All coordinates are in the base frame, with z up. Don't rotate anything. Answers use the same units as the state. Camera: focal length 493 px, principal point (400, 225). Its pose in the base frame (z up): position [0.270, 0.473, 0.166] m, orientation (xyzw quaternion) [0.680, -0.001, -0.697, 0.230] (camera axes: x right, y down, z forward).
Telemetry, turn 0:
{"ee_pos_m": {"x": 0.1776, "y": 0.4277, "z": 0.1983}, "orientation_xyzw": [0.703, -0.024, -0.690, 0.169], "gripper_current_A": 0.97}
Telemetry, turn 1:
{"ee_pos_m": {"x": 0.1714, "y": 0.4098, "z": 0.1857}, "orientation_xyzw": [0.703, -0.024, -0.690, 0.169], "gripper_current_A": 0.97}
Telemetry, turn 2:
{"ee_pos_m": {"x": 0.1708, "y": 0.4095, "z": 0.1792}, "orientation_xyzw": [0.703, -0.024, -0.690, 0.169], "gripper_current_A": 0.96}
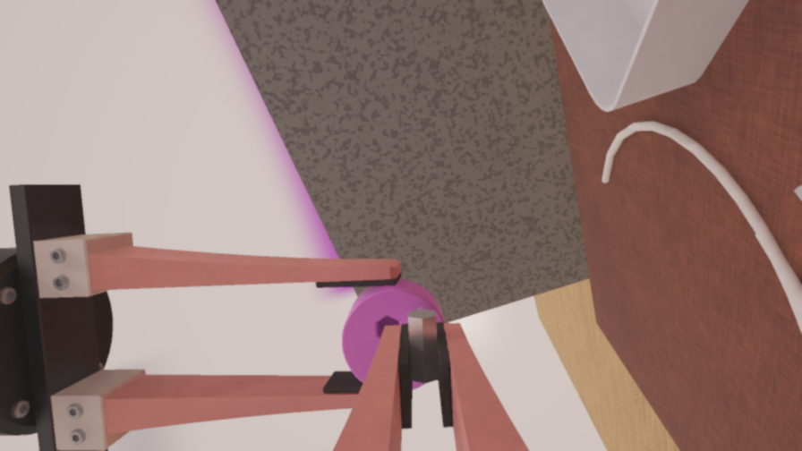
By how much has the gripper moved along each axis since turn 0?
{"x": -0.0068, "y": -0.0182, "z": -0.0191}
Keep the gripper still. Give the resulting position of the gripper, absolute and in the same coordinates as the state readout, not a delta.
{"x": 0.1708, "y": 0.4095, "z": 0.1792}
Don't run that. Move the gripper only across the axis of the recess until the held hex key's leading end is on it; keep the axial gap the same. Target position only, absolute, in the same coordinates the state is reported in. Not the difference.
{"x": 0.1713, "y": 0.4095, "z": 0.1890}
